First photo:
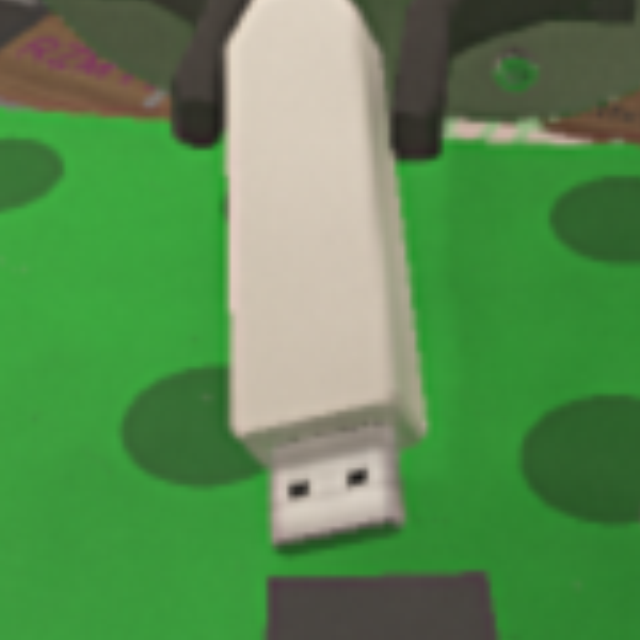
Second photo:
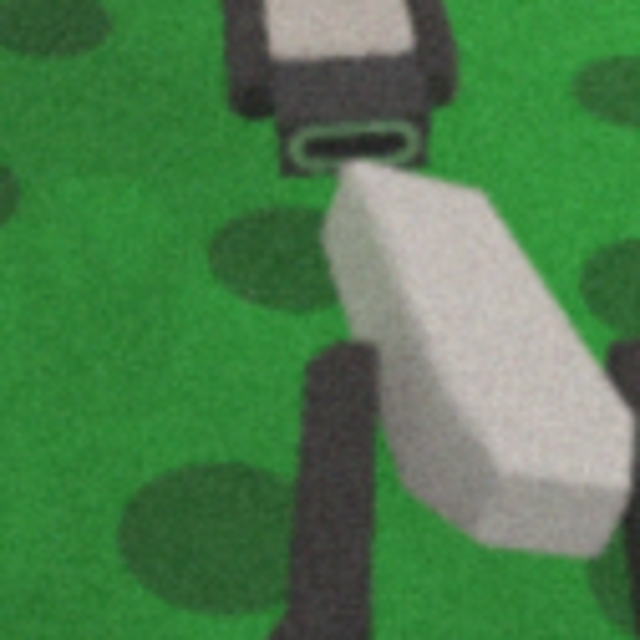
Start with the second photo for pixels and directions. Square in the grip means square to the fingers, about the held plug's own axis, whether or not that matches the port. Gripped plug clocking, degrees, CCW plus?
-18.7°
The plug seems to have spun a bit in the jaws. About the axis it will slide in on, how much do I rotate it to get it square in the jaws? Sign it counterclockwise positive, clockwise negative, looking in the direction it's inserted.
18.7°
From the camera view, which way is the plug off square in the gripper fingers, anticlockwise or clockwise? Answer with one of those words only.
clockwise
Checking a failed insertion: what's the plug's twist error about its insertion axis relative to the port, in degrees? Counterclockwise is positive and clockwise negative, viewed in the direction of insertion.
-22.2°
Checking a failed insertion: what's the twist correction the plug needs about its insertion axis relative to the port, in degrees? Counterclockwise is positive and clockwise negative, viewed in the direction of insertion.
22.2°
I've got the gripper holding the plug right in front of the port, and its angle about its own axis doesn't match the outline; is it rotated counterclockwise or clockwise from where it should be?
It's rotated 22.2° clockwise from where it should be.
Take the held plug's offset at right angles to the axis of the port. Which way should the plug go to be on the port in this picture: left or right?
left
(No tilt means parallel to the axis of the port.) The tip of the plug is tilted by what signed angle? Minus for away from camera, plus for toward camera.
-21.3°
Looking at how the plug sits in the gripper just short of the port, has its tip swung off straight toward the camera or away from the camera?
Its tip has swung 21.3° away from the camera.
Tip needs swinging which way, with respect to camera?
Toward the camera.
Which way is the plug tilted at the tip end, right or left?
Left
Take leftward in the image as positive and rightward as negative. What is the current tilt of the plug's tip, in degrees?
5.0°
